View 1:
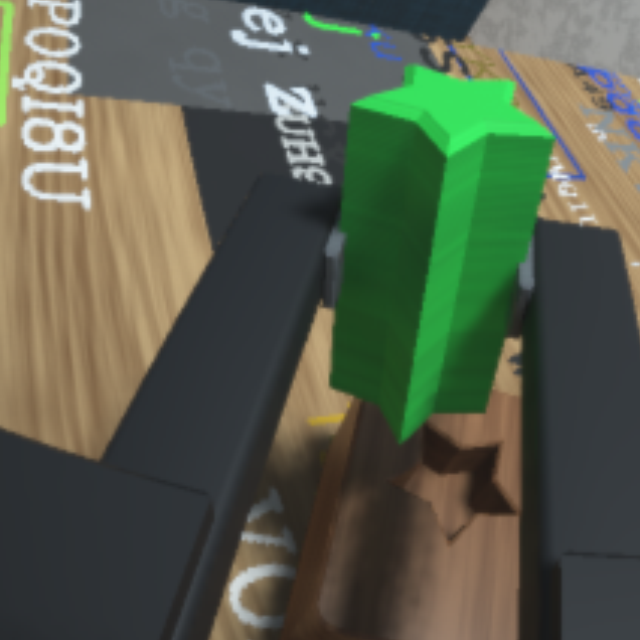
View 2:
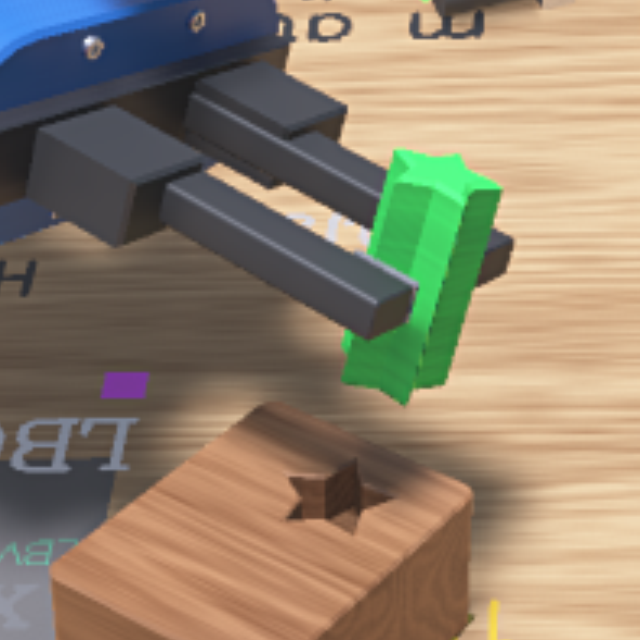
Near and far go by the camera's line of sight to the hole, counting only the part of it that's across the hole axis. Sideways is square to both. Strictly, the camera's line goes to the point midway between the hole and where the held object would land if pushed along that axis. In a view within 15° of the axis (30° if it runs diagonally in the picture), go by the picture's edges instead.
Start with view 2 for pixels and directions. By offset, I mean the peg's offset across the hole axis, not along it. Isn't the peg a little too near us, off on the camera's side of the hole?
No
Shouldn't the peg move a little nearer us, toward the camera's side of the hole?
Yes
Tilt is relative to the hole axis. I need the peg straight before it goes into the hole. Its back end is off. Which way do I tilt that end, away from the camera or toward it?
Toward the camera.
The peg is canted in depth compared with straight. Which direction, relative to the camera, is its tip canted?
Toward the camera
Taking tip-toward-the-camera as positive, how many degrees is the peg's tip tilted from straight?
5.7 degrees
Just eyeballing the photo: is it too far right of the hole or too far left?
It's too far right.
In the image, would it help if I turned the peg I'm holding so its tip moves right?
Yes
